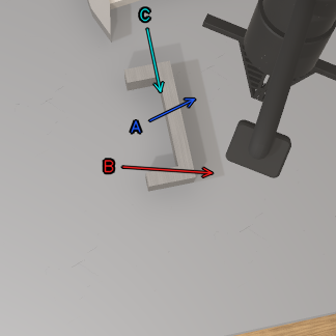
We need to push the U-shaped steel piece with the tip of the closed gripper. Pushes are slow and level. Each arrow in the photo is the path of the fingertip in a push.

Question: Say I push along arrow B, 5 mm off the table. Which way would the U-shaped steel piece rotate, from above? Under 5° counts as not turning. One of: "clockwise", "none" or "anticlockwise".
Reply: anticlockwise
